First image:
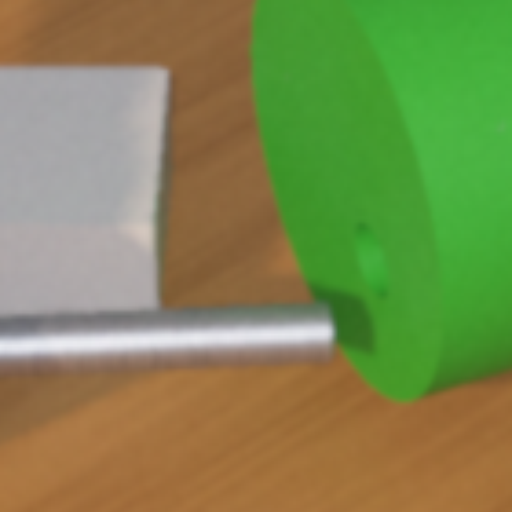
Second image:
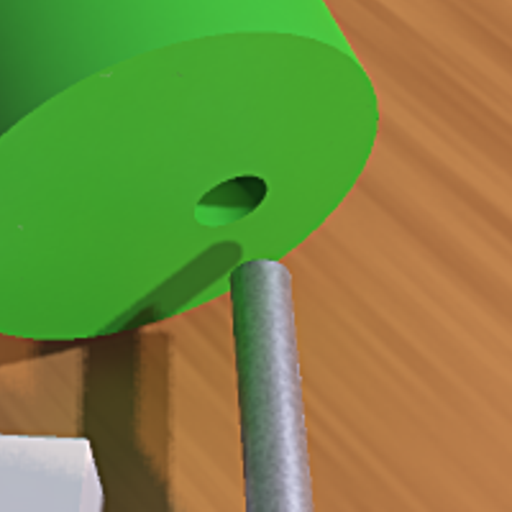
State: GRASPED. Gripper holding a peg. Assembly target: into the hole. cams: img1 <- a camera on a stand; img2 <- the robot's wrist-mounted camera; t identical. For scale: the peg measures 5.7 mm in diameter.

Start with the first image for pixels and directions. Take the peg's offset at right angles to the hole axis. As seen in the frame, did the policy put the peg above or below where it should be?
Below
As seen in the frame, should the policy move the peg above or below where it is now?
Above
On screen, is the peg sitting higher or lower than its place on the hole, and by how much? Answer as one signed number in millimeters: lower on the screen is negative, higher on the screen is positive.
-5.3 mm
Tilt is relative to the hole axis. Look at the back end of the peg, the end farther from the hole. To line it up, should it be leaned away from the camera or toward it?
Toward it
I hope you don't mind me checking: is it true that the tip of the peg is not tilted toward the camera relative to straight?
No
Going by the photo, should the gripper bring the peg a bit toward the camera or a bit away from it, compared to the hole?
A bit toward the camera, 4.1 mm.
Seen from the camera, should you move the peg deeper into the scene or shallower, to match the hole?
Shallower
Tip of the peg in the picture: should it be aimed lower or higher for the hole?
higher
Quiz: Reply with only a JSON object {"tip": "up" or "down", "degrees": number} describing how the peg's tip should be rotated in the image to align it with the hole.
{"tip": "up", "degrees": 14}
